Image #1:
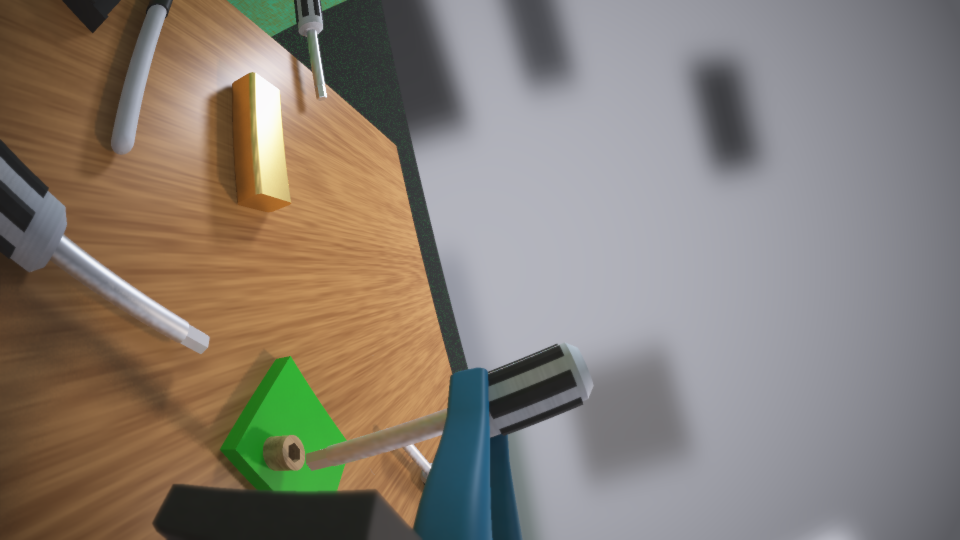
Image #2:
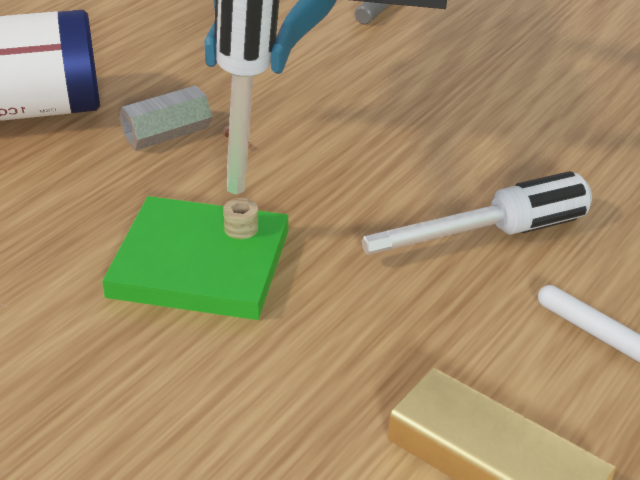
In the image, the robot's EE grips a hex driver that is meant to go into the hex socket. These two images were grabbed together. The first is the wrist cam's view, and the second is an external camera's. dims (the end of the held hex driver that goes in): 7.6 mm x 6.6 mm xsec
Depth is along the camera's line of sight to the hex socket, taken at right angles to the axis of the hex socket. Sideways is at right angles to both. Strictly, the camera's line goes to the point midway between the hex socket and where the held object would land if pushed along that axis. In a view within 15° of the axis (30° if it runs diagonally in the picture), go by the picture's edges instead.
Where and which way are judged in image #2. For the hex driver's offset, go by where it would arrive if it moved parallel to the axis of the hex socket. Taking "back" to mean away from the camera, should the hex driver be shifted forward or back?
forward
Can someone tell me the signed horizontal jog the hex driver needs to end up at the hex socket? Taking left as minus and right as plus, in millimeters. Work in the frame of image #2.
+2 mm
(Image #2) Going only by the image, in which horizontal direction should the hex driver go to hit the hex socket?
Rightward
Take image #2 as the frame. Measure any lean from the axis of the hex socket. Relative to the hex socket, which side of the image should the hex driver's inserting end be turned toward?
Right
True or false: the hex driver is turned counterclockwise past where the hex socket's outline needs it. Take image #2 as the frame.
False
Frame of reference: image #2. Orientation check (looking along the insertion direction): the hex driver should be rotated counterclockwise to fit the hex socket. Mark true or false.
True
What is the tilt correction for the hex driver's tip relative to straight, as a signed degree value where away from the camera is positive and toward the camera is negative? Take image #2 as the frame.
-8.2°
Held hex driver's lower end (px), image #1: (310, 461)
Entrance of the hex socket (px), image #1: (294, 452)
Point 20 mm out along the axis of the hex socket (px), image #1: (337, 449)
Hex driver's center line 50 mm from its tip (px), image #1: (433, 425)
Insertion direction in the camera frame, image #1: [-0.96, 0.25, 0.12]
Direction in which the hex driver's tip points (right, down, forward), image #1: [-0.92, 0.39, 0.06]
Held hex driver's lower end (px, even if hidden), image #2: (235, 188)
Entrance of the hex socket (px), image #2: (240, 208)
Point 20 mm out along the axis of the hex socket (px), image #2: (239, 166)
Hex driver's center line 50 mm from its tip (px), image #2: (241, 89)
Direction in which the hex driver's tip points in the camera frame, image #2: [-0.10, 0.68, 0.73]
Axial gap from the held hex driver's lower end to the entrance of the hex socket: 7 mm
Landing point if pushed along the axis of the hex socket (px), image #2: (236, 203)
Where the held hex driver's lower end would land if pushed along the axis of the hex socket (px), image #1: (295, 462)
